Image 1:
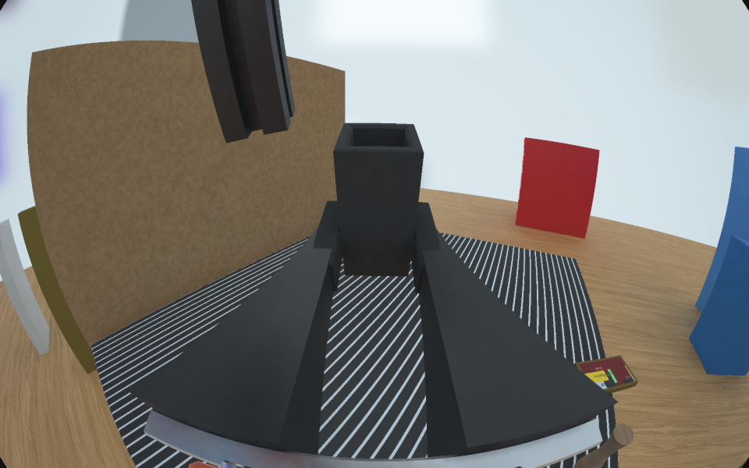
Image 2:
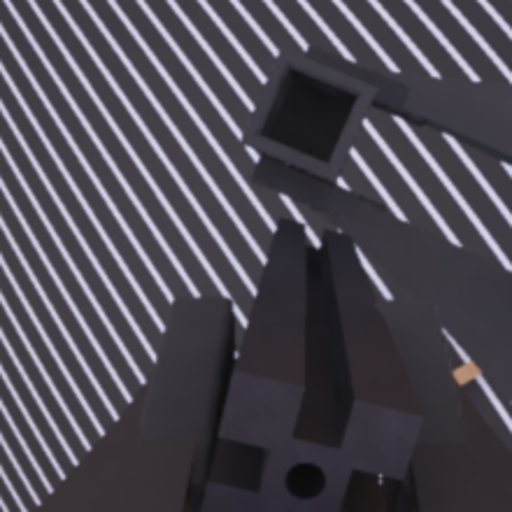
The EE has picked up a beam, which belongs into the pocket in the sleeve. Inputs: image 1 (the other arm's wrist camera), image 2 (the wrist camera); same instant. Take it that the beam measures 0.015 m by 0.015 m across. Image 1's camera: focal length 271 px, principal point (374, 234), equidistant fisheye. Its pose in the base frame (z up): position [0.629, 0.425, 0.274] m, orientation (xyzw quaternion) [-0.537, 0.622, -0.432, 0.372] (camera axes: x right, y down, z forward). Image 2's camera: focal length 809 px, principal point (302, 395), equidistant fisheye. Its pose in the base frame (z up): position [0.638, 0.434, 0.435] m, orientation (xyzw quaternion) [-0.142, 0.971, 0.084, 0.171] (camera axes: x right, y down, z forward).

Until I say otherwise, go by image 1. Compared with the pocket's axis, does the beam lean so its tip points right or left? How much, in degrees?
Right, 3°

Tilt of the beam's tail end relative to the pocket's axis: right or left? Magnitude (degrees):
Left, 3°

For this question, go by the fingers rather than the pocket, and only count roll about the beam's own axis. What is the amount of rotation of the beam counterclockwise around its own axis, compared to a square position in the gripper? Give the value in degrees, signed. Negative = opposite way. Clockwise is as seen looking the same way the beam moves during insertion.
-14

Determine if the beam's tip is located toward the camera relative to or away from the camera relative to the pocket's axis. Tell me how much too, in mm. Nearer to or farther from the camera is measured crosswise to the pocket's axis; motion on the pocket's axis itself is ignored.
Toward, 5.8 mm

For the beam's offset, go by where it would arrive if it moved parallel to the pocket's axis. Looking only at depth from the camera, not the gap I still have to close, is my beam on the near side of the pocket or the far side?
It's on the near side.

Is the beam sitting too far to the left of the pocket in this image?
Yes

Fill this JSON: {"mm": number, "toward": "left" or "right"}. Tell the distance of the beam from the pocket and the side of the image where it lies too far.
{"mm": 30.2, "toward": "left"}

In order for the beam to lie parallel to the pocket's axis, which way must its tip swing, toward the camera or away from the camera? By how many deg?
Toward, 2°

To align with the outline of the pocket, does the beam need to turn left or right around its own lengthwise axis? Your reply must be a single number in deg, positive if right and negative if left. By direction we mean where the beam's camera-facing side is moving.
-9

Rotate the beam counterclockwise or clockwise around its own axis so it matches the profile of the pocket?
Clockwise

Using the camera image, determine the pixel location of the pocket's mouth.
(378, 134)

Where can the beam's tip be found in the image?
(262, 124)

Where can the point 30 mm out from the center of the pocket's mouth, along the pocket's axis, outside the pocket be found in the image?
(380, 27)

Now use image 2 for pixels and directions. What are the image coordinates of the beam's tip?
(305, 261)

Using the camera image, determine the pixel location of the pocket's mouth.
(308, 114)

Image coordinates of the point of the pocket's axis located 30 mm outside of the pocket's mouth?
(304, 100)

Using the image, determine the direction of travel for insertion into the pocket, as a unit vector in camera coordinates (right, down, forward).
[0.03, -0.26, 0.97]

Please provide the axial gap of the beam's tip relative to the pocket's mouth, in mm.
8.0 mm

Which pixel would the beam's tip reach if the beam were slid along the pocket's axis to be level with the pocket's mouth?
(306, 257)

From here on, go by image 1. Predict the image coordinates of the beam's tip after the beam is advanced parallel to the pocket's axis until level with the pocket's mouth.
(268, 153)

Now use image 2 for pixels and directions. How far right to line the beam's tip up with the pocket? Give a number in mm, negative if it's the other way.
0.3
